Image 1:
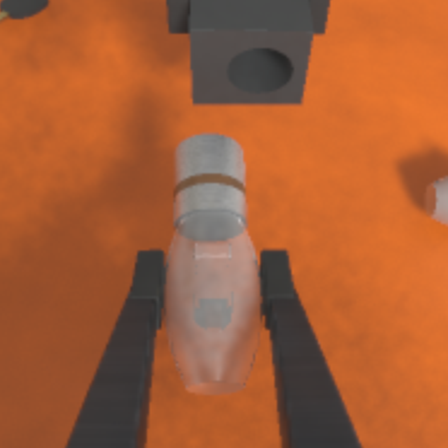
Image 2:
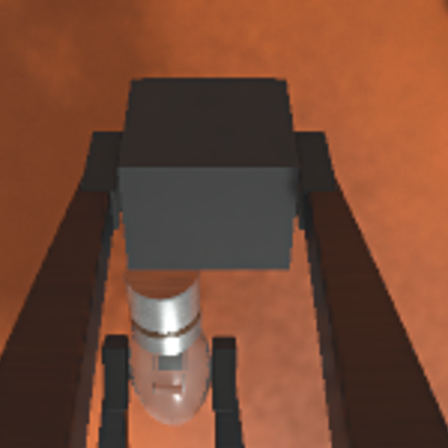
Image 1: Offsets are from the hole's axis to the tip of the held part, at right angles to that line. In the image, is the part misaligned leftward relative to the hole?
Yes
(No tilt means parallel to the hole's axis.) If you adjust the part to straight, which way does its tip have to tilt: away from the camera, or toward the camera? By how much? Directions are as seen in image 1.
Away from the camera, 3 degrees
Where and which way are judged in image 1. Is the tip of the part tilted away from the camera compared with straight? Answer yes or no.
no
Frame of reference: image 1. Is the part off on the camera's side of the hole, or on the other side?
the other side
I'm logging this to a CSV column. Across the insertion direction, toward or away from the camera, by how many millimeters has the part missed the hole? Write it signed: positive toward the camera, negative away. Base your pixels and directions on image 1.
-6.1
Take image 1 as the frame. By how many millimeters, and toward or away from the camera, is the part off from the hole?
6.1 mm away from the camera.
